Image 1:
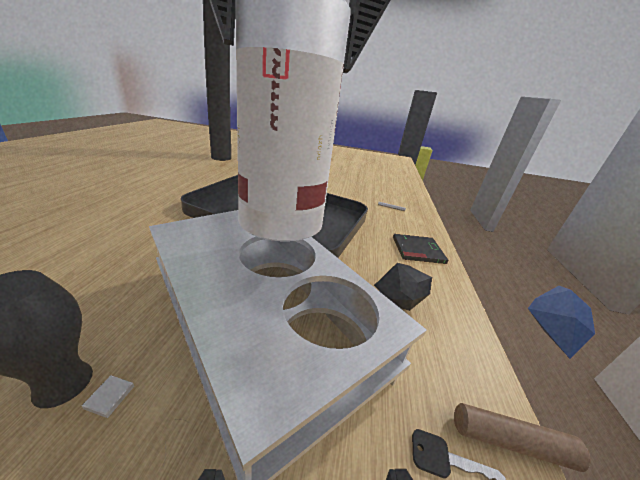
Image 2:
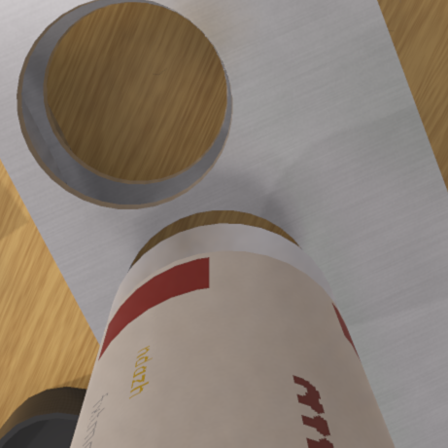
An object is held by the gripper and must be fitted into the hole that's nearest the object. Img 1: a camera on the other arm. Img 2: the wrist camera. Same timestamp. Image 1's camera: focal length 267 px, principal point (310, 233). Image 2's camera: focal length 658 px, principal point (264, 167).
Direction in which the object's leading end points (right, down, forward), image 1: [-0.10, 0.90, 0.43]
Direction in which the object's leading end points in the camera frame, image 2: [-0.08, -0.27, 0.96]
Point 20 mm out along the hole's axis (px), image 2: (223, 332)
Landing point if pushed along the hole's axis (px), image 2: (220, 283)
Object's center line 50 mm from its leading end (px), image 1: (285, 157)
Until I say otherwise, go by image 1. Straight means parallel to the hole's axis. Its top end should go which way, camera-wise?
Toward the camera.
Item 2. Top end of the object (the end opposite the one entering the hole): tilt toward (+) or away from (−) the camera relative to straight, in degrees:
-4°
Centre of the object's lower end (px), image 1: (281, 223)
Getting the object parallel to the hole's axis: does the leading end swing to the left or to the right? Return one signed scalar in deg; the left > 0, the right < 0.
0
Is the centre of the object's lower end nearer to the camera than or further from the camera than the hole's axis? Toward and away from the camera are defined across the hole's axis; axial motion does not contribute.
Nearer
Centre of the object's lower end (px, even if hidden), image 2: (224, 327)
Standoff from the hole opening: 33 mm
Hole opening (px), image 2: (221, 305)
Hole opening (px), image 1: (278, 252)
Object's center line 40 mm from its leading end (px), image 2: (229, 418)
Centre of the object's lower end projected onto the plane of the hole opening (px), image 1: (279, 257)
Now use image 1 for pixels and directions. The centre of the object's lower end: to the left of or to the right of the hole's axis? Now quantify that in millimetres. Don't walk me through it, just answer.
Right, 1 mm
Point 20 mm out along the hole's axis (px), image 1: (279, 232)
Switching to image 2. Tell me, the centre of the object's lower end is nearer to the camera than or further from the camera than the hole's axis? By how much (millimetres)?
Nearer, 8 mm
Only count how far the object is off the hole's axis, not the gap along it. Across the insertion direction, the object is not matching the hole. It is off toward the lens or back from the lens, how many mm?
Toward the lens, 8 mm.
